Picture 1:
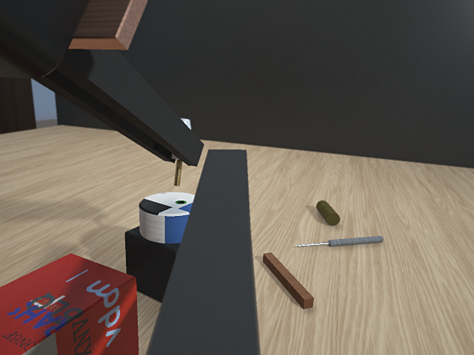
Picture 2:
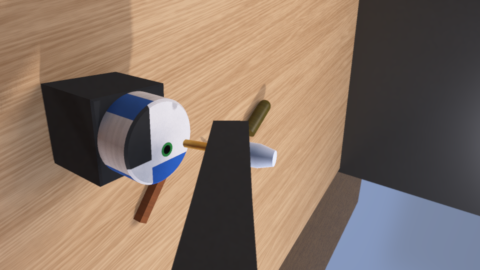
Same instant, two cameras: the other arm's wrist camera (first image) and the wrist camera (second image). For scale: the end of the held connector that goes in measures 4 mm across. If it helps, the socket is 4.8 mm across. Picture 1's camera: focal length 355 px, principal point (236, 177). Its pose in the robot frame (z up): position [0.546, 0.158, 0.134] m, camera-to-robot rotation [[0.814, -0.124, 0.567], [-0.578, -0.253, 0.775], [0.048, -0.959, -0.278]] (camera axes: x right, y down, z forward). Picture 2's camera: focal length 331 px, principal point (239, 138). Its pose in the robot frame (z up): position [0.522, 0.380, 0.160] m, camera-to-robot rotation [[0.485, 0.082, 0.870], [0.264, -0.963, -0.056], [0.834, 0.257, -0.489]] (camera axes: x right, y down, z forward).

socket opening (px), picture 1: (180, 202)
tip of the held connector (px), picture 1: (176, 186)
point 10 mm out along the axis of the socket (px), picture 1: (181, 187)
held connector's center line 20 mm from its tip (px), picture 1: (180, 156)
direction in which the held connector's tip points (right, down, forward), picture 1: [-0.12, 0.99, 0.07]
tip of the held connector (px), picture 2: (184, 143)
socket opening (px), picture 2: (167, 149)
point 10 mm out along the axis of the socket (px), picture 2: (182, 155)
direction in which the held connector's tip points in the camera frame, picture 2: [-0.93, -0.15, 0.33]
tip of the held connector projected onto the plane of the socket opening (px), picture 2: (169, 138)
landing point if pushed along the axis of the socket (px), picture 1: (176, 199)

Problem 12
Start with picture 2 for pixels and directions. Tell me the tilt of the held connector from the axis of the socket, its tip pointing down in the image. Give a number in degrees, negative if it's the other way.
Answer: +9

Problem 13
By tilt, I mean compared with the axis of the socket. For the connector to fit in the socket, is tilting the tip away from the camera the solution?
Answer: Yes

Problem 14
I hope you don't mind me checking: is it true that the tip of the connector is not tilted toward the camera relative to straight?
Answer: No

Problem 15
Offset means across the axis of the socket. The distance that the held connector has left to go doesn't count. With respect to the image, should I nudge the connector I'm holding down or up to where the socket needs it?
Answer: down

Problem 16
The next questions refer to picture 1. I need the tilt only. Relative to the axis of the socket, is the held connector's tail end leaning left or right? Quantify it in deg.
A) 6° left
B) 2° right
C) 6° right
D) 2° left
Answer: C

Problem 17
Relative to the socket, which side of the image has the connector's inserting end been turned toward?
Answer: Left

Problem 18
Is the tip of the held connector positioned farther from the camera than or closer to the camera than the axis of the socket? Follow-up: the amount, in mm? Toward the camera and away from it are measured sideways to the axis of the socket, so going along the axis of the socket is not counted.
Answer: 5 mm farther

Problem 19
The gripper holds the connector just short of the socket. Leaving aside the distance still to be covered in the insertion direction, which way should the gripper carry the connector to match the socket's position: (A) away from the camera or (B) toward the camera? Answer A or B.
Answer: B
